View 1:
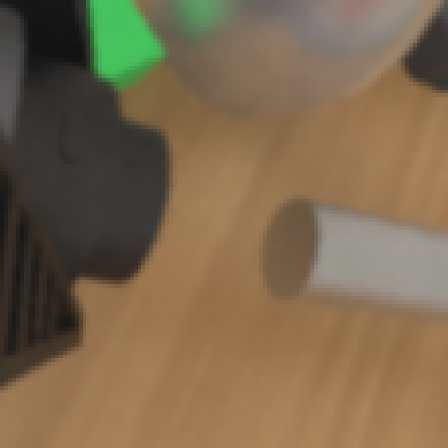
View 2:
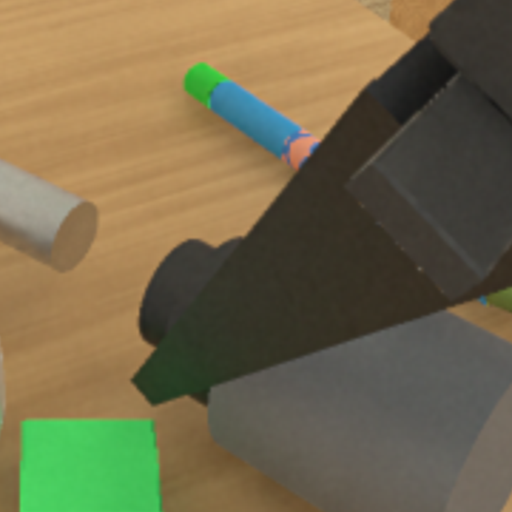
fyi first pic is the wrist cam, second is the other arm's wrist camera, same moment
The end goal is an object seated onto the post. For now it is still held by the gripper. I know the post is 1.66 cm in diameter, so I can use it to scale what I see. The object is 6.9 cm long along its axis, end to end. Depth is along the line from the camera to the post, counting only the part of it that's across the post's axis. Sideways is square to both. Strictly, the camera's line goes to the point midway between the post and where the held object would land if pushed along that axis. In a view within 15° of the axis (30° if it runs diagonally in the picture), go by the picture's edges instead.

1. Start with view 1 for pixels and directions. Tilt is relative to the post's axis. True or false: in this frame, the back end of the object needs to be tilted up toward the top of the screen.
False
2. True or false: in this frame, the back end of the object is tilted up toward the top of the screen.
True
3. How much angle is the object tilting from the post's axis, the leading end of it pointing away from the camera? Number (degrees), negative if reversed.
-1
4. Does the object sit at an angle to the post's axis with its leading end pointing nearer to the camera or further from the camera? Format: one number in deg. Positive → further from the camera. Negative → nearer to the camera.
-1
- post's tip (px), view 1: [289, 248]
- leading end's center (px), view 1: [135, 206]
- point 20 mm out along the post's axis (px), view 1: [175, 227]
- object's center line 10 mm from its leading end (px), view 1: [68, 189]
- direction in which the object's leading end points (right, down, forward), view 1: [0.85, 0.23, 0.48]
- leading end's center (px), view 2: [173, 290]
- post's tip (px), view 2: [75, 237]
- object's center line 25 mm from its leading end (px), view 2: [276, 348]
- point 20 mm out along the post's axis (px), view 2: [150, 275]
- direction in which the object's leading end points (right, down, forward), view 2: [-0.74, -0.32, 0.59]
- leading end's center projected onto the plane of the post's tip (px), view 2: [70, 238]
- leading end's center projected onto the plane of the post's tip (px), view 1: [291, 236]
